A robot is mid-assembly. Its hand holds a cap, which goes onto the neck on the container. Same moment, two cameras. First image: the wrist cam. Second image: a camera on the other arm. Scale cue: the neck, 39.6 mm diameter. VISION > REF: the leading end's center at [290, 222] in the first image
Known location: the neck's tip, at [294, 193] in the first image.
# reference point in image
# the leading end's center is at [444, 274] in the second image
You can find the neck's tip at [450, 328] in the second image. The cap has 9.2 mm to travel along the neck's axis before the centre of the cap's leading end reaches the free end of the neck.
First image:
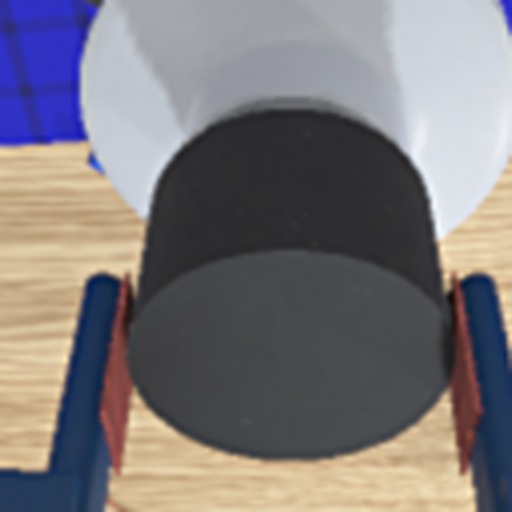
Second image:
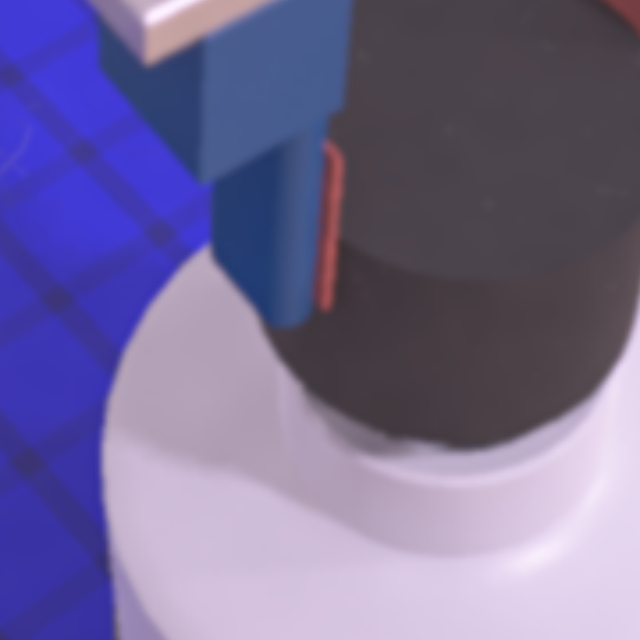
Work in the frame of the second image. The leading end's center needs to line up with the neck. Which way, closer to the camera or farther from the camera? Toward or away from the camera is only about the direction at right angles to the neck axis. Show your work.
The second image: leading end at [444, 274], neck at [450, 328]
The first image: leading end at [290, 222], neck at [294, 193]
Let g be the gap along the axis, d the offset away from the second image's camera, and s the offset to the right in the second image
s ≈ -1.1 mm
In the second image it looks 5.9 mm out along the axis: 0.56 g + 0.83 d = 5.9
In the first image it looks 4.6 mm out along the axis: 0.62 g - 0.61 d + 0.49 s = 4.6
Solving: g = 9.2 mm, d = 0.9 mm
So: Closer

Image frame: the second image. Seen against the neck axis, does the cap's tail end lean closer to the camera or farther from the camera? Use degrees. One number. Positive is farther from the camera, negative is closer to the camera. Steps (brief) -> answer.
If it were straight, the cap would be seen about 35° from end-on
It's seen about 36° from end-on
Its tail end leans 36 - 35 = 1° farther from the camera, so its leading end points closer to the camera
So: 1

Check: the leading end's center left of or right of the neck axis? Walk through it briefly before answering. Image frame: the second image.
Leading end at [444, 274], neck at [450, 328]
Gap along the axis ≈ 9.2 mm
Pushed straight on, it lands at [441, 320]
Its miss has a component of 9.2 px left
Scale that way ≈ 8.68 px/mm
Offset = 9.2 / 8.68 = 1.1 mm
So: Left

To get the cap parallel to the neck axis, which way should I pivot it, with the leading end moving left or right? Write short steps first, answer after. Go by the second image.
Leading end at [444, 274]
20 mm back along its center line: [459, 163]
If it were straight, that would be at [450, 164]
The difference has a component of 8.7 px right
At about 9.28 px/mm, that's 8.7 / 9.28 = 0.9 mm
Its tail end leans asin(0.9 / 20) = 3° that way, so its leading end points left
So: Right
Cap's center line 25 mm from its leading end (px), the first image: [290, 342]
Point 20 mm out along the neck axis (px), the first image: [288, 276]
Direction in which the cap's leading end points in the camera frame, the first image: [0.00, -0.58, 0.82]
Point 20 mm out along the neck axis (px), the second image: [456, 223]
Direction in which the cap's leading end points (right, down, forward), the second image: [-0.07, 0.75, 0.66]
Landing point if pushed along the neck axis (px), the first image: [293, 186]
